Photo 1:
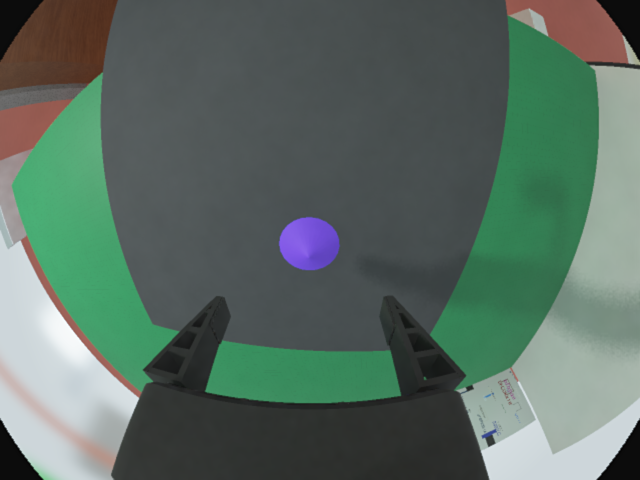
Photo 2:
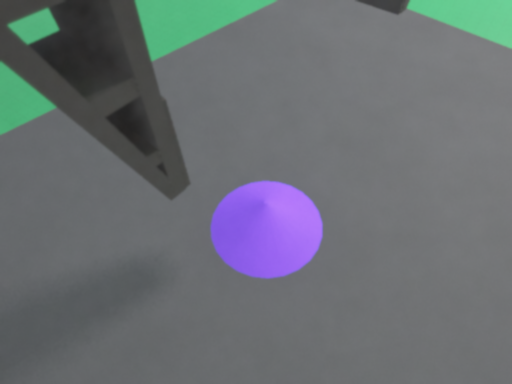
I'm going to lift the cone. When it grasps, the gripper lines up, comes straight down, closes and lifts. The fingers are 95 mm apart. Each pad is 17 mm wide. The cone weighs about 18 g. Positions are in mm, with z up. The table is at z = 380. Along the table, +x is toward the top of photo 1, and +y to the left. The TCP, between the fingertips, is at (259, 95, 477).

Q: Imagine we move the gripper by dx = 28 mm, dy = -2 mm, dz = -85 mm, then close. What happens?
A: The fingers miss it, and close on air.

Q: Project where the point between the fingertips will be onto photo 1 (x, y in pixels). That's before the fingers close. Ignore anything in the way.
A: (308, 213)

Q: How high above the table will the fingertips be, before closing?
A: 12 mm
